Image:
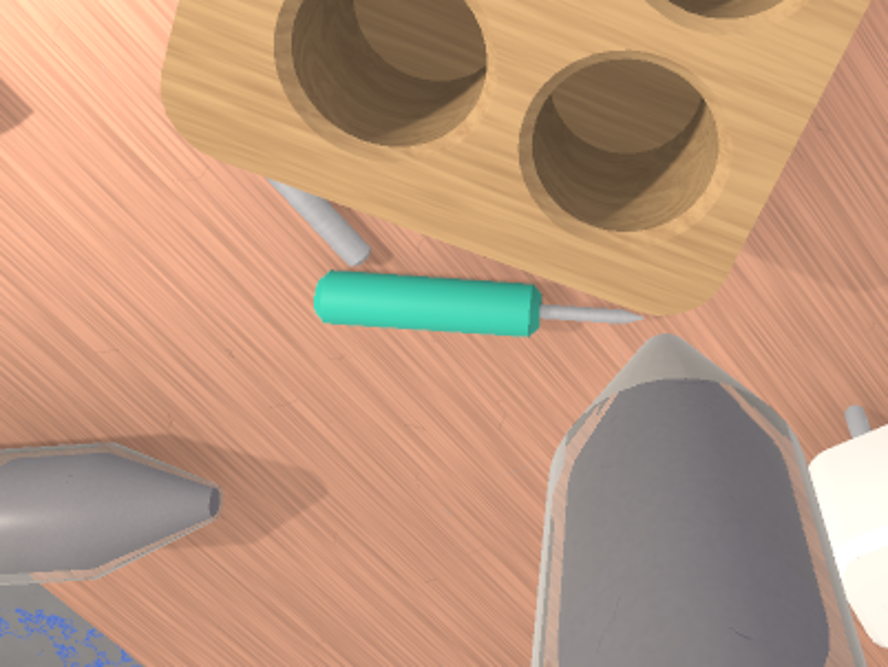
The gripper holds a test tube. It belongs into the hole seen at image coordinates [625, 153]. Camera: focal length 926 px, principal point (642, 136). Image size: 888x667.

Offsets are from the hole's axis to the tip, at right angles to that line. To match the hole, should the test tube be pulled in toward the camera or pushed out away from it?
Pulled in
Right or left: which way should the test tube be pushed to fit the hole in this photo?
It should be pushed to the left.
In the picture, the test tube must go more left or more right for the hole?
More left
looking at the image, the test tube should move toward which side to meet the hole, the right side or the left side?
the left side
